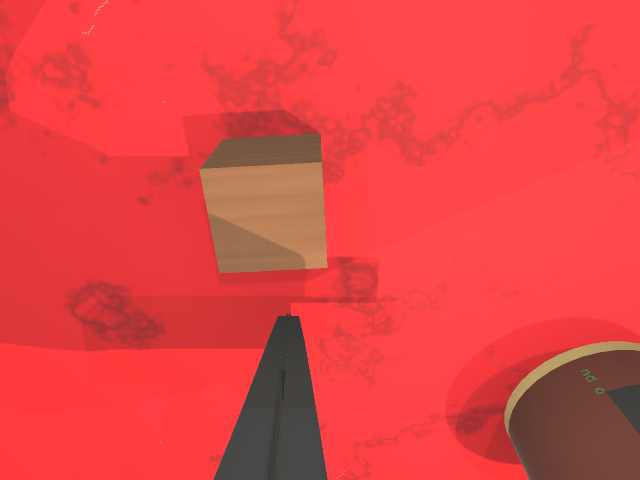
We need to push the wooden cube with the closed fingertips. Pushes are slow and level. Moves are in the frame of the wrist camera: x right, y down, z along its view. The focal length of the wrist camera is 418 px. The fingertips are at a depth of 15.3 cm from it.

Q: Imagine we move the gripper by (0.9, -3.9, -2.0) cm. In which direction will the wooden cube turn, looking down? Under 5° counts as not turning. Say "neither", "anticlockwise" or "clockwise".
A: anticlockwise
